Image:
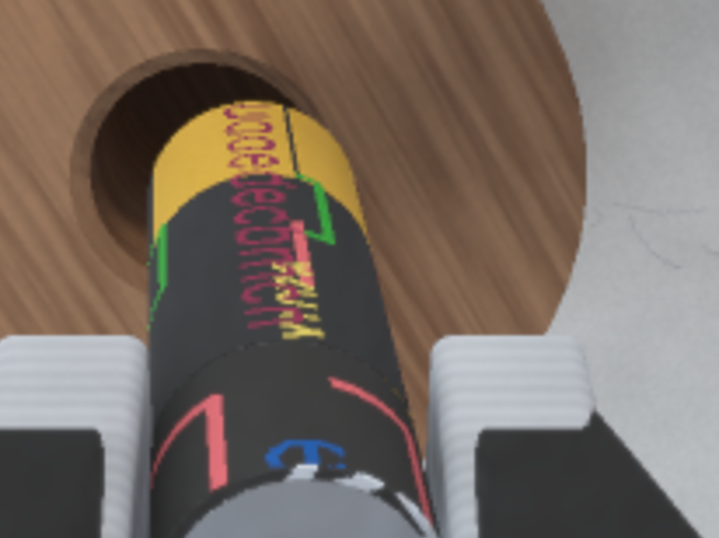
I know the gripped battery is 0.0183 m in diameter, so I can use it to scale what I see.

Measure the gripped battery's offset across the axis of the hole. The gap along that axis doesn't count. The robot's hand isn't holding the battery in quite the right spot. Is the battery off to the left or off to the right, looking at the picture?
It's off to the right.
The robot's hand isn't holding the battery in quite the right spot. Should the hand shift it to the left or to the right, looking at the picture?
It should shift it to the left.
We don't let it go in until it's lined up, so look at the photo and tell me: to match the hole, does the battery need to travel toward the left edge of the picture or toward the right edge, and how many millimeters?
Toward the left edge, 4.3 mm
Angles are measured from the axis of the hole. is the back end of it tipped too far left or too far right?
right
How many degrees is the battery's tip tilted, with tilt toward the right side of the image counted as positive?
-4°
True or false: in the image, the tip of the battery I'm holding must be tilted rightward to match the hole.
True
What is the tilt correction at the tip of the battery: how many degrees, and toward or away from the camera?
2° away from the camera
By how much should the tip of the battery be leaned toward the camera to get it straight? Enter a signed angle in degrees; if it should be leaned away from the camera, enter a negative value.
-2°
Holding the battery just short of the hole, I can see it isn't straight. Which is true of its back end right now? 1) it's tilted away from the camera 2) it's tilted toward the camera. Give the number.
1
